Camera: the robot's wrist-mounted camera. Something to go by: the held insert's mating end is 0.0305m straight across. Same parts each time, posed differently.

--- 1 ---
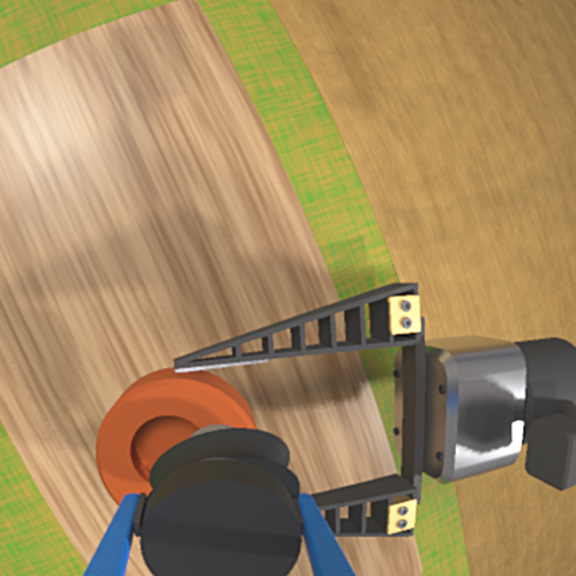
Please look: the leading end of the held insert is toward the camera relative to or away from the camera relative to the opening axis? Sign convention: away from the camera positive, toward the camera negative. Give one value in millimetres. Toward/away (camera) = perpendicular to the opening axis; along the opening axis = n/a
-3.9
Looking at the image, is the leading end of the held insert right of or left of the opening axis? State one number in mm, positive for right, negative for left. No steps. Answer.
20.6
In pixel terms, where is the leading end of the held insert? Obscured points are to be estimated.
(218, 455)

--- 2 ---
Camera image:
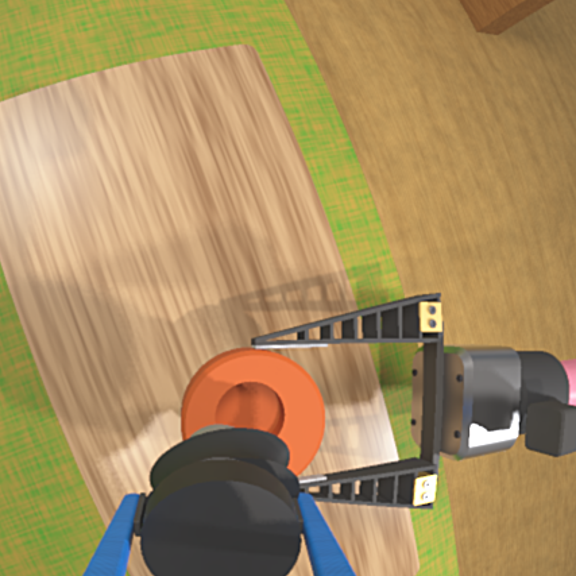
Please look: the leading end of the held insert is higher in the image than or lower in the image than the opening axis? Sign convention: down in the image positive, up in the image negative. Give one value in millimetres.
9.4
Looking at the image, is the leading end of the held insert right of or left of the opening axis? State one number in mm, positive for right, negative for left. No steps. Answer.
-18.3
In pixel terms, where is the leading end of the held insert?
(218, 455)

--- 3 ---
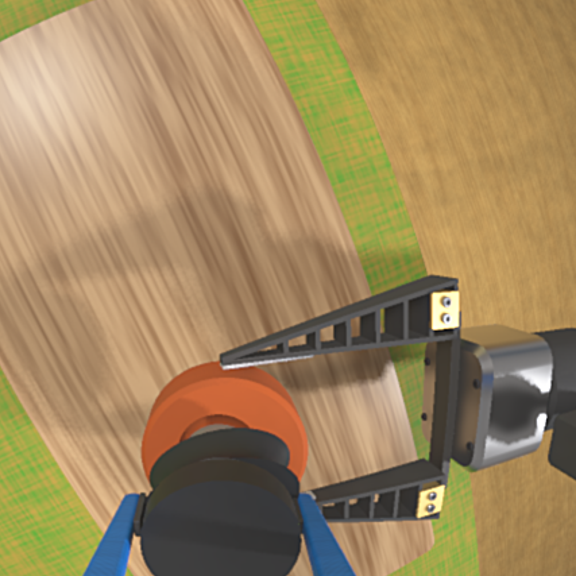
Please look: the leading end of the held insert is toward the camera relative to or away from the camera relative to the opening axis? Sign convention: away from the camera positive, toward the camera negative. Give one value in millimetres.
0.0
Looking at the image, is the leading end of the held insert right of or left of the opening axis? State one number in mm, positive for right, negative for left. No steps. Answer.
0.0
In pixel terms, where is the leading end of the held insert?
(218, 455)

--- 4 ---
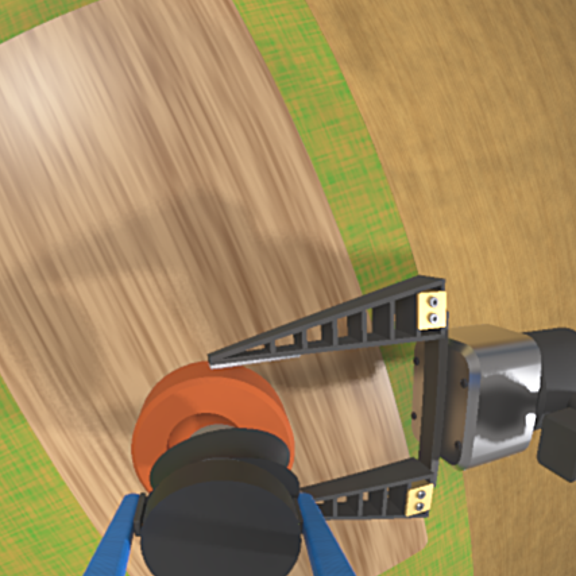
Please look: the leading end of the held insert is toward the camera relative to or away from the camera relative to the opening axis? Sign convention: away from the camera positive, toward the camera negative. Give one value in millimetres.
-1.0
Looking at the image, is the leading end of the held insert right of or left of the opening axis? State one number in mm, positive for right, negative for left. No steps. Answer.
5.2
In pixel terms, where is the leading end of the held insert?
(218, 455)
